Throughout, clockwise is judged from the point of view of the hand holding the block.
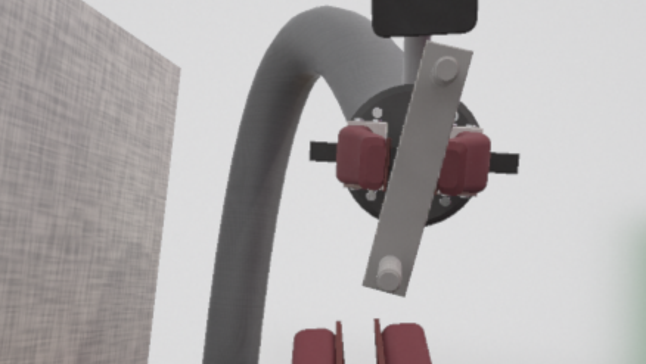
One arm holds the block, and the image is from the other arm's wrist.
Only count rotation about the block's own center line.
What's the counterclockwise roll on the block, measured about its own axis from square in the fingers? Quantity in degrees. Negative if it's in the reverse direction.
10
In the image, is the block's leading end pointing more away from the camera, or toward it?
Toward
